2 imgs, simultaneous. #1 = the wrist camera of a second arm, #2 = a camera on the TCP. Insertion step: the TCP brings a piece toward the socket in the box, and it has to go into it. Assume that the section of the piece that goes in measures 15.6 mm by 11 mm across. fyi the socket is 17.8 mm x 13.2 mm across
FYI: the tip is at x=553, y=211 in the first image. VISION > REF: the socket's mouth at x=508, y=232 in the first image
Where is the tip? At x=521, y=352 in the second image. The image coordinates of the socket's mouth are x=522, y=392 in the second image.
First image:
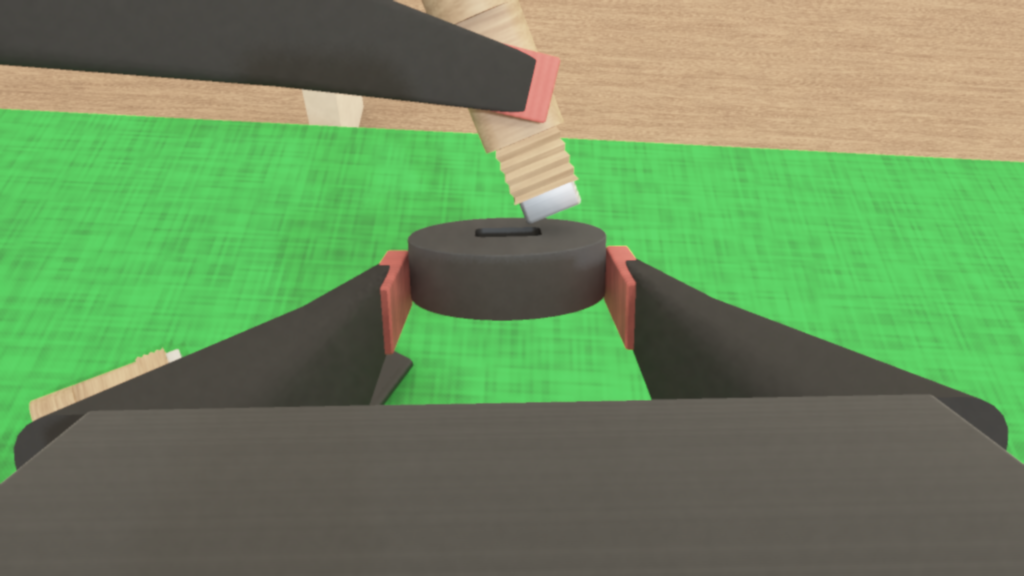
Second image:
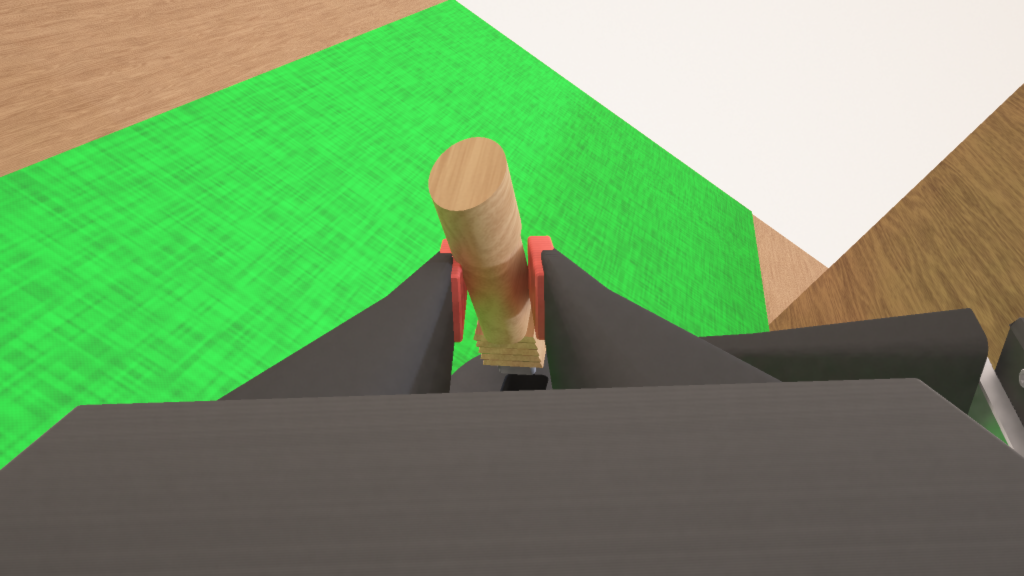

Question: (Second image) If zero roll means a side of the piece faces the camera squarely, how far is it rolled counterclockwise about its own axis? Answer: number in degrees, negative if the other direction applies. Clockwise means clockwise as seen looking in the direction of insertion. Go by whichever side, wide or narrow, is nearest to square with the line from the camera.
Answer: -22.9
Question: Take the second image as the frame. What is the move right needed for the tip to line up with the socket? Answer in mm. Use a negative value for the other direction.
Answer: -0.9
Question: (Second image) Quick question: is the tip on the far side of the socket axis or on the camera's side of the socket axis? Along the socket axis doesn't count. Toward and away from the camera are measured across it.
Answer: Far side
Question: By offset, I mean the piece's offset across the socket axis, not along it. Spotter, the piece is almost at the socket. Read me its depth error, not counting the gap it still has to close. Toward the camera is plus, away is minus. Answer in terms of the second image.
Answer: -12.6 mm
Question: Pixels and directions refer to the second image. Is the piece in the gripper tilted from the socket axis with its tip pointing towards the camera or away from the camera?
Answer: Away
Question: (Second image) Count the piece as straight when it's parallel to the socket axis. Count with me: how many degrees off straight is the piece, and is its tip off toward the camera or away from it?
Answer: 20.1 degrees, away from the camera.
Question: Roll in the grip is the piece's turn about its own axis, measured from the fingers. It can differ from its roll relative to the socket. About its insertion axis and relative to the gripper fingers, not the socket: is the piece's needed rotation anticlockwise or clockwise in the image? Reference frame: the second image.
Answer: anticlockwise
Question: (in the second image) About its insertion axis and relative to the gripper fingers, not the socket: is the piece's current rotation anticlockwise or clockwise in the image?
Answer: clockwise
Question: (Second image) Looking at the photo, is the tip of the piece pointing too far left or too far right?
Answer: It's pointing too far right.
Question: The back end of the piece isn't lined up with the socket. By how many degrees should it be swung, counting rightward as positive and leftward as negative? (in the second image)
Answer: +6.2°
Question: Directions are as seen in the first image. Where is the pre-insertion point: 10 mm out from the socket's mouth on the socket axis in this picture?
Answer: x=507, y=194
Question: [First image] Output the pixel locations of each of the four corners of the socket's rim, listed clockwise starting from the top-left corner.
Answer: x=475, y=228, x=539, y=226, x=542, y=235, x=474, y=237
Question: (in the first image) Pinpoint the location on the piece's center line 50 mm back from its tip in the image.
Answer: x=482, y=29
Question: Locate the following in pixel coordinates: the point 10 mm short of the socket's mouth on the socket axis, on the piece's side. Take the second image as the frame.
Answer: x=519, y=365
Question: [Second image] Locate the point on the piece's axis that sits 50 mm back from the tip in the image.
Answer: x=488, y=242
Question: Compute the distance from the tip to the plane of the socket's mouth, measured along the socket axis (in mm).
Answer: 5.0 mm
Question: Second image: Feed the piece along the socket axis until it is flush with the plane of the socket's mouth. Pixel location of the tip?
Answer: x=522, y=366
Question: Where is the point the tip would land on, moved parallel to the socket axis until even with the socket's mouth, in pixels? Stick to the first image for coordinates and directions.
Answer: x=553, y=229
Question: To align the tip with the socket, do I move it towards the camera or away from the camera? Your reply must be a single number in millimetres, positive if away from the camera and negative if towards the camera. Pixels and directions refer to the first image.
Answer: -3.0
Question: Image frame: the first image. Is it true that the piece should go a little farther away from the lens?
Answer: No
